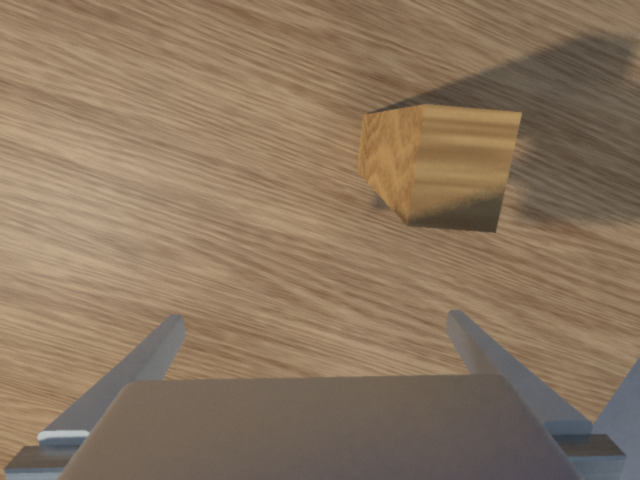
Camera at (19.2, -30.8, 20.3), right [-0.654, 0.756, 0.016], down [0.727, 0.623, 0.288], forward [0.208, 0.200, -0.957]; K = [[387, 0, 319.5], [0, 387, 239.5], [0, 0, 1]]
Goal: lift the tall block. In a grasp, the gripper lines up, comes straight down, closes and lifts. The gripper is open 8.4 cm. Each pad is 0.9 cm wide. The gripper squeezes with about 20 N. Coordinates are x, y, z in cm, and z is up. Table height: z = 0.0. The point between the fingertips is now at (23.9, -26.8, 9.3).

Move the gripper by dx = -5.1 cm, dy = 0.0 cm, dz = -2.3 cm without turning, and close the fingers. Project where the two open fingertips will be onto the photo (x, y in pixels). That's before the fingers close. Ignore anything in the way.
(291, 193) and (530, 190)

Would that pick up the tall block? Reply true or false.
true

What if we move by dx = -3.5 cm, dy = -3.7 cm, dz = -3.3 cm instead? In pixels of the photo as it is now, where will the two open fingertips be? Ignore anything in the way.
(186, 155) and (417, 152)

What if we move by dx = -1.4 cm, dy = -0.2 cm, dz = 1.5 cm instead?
(191, 314) and (497, 309)
